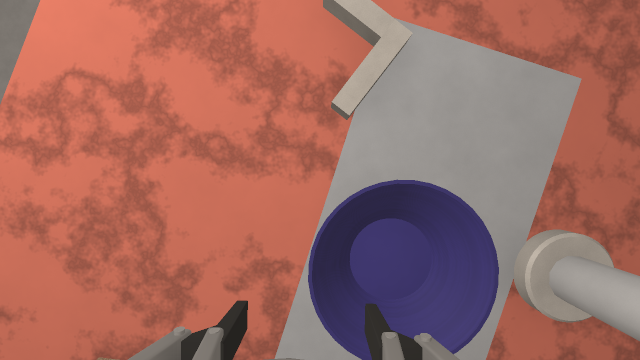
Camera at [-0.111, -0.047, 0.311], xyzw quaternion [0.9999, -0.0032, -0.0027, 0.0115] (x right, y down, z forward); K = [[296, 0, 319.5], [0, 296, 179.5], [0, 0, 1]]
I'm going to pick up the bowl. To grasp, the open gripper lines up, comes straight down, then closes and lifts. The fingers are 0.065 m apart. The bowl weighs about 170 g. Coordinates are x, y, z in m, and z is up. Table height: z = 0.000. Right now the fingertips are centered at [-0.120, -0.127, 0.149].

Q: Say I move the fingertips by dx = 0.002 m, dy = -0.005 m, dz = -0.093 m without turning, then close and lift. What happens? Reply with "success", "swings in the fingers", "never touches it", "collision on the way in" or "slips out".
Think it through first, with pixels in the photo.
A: Open fingertips: [277, 269] and [352, 271]
Their height above the table: 0.056 m
Way in: clear.
Between the pads: nothing. They close 0.004 m short of it.
Answer: never touches it
